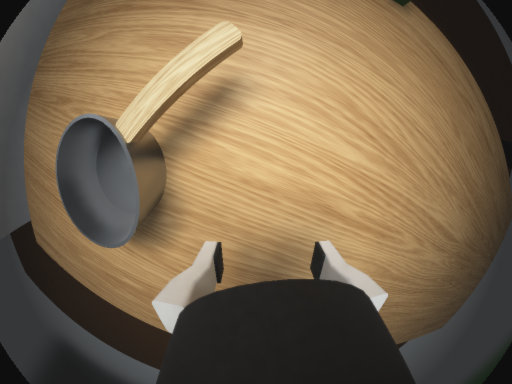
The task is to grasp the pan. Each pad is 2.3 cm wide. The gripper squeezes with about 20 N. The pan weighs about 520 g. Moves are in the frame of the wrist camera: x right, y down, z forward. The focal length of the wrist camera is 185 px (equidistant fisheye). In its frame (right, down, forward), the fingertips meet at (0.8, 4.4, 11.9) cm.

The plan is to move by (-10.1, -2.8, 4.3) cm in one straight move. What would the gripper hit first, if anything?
The pan
